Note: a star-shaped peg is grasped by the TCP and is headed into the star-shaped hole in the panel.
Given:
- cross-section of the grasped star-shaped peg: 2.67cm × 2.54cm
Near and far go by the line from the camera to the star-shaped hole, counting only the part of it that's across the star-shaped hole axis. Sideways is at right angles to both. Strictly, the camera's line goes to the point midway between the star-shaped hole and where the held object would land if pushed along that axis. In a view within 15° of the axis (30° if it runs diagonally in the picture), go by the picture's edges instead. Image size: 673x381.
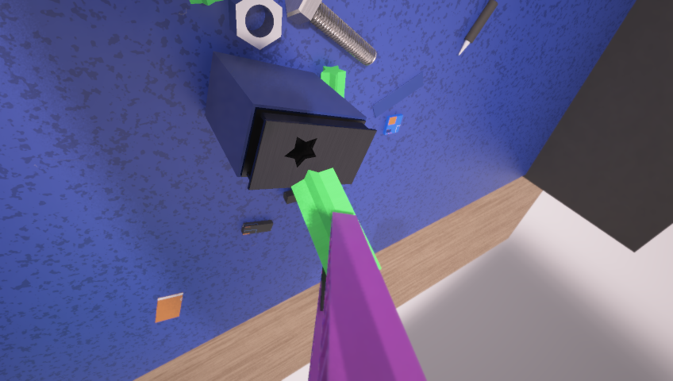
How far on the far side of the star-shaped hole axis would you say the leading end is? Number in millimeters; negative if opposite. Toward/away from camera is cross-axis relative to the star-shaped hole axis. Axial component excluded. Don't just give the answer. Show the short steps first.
Leading end at (313, 180), star-shaped hole at (302, 151)
Gap along the axis ≈ 48.2 mm
Pushed straight in, it lands at (281, 138)
Its miss has a component of 23.5 px nearer to the camera
Scale that way ≈ 1.06 px/mm
Offset = 23.5 / 1.06 = 22.2 mm
Answer: -22.2

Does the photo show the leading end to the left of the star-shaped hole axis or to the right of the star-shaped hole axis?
left

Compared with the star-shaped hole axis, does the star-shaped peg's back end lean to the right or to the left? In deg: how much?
left, 12°

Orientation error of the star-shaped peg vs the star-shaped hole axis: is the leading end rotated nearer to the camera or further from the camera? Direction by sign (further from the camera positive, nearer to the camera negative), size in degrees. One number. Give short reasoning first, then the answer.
If it were straight, the star-shaped peg would be seen about 49° from end-on
It's seen about 62° from end-on
Its back end leans 62 - 49 = 13° further from the camera, so its leading end points nearer to the camera
Answer: -13
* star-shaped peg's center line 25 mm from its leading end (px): (329, 216)
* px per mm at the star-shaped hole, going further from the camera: 1.0
